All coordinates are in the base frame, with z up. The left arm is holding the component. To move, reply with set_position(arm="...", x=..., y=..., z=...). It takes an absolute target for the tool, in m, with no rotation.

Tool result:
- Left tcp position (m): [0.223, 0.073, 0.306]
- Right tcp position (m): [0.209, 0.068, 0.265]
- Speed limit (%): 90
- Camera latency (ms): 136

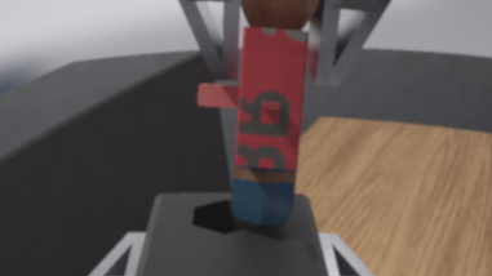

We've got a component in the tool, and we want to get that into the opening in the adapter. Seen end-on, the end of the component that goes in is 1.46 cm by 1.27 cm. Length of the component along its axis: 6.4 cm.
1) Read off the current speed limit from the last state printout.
90%
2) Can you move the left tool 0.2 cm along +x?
set_position(arm="left", x=0.225, y=0.073, z=0.306)
